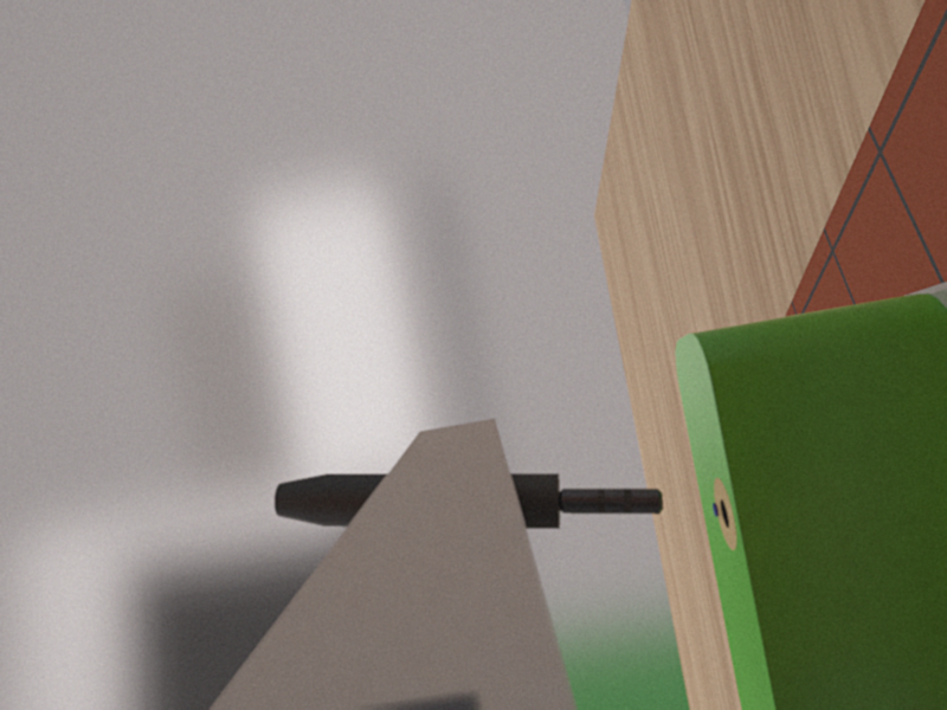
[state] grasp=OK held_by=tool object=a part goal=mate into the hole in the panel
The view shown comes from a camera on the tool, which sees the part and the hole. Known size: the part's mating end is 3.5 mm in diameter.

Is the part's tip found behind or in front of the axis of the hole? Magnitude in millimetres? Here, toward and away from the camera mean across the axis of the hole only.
3 mm in front
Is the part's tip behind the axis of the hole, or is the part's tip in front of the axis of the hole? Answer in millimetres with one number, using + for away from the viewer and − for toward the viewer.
-3
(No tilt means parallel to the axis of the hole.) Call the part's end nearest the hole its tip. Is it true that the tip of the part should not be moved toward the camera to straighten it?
Yes
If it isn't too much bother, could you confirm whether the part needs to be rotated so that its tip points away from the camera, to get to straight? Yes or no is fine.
Yes
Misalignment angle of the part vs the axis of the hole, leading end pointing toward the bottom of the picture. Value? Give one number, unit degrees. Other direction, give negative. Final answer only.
9.3
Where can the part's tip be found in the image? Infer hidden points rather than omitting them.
(662, 501)
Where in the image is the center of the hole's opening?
(725, 513)
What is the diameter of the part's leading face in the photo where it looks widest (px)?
18
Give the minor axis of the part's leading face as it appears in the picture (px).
2
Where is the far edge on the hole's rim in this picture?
(722, 513)
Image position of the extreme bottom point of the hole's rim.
(728, 528)
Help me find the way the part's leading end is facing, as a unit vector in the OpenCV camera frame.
[0.99, -0.02, -0.15]
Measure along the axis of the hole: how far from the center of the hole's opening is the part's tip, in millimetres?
8 mm
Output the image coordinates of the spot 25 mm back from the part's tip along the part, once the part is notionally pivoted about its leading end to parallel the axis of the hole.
(482, 530)
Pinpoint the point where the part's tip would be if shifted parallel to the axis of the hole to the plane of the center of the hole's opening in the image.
(724, 491)
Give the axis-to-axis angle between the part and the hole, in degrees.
9.7
